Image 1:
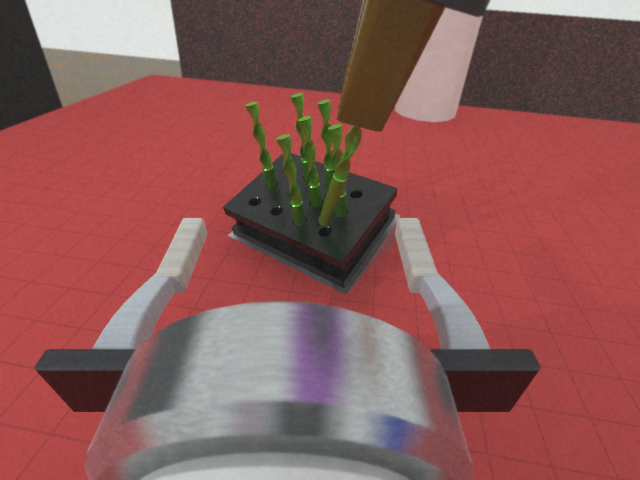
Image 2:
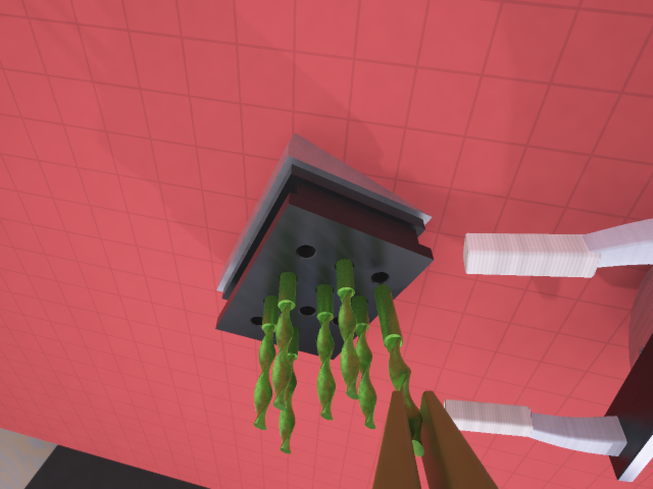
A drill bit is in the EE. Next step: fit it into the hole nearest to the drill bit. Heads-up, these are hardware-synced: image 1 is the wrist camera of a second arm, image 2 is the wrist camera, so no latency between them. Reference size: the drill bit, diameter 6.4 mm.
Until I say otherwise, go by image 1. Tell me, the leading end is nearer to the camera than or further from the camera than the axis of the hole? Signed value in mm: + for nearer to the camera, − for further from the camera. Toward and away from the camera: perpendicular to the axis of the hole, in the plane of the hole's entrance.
0.2

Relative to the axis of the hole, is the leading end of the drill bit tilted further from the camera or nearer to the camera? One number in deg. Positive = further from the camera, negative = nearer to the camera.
3

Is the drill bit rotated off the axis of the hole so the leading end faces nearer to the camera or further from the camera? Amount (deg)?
further, 3°

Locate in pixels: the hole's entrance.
(324, 231)

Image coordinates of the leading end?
(324, 222)

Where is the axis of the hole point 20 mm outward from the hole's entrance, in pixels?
(321, 202)

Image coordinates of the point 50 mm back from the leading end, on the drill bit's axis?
(352, 139)

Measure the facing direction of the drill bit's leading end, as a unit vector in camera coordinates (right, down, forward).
[-0.22, 0.63, 0.75]

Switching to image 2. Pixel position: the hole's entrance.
(380, 278)

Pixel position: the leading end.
(382, 290)

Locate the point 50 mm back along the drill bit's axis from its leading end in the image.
(403, 388)

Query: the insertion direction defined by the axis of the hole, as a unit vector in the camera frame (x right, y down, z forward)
[-0.02, -0.70, 0.72]

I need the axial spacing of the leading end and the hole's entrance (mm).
6.5 mm

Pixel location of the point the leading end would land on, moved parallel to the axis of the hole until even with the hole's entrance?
(380, 277)

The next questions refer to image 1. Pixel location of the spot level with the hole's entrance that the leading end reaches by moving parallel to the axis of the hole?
(325, 231)

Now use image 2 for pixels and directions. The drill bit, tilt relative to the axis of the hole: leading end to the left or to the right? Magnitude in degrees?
left, 2°

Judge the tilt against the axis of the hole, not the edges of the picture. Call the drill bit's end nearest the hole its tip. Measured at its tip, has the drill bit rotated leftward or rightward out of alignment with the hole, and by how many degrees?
Leftward, 2°
